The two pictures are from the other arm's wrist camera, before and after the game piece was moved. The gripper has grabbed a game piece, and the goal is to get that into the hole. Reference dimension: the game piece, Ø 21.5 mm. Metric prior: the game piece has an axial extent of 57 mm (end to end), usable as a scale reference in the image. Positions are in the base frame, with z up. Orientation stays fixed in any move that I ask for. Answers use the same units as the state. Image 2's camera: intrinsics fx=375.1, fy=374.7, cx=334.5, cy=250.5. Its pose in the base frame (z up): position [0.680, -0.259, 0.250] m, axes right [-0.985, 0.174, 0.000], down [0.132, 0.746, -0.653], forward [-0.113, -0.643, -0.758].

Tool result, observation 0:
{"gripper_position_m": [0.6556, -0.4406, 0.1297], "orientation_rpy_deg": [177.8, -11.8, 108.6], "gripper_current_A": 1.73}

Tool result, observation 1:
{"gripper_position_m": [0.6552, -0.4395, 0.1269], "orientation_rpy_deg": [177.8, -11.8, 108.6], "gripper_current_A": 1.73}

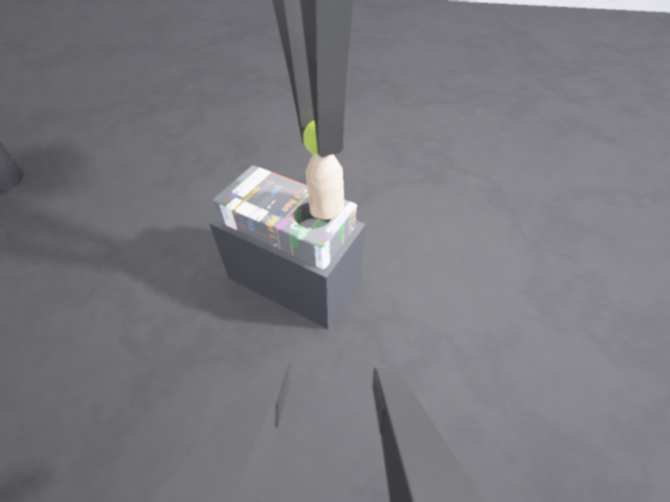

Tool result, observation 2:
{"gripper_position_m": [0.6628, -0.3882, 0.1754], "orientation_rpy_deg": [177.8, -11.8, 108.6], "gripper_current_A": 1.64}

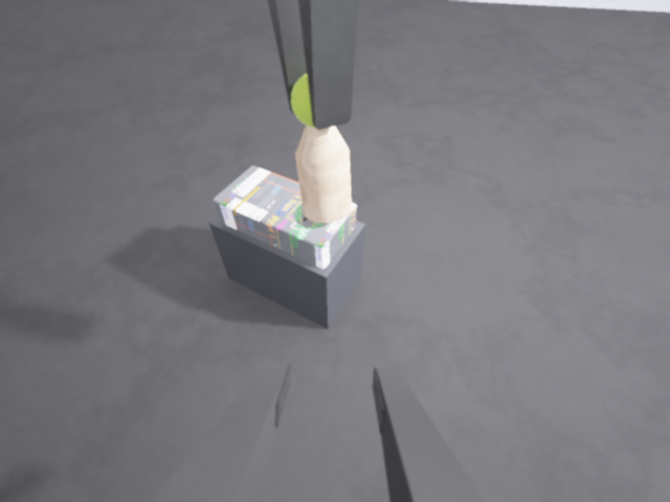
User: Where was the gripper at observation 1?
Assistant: [0.6552, -0.4395, 0.1269]
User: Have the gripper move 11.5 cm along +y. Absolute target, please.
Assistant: [0.6628, -0.2732, 0.1754]
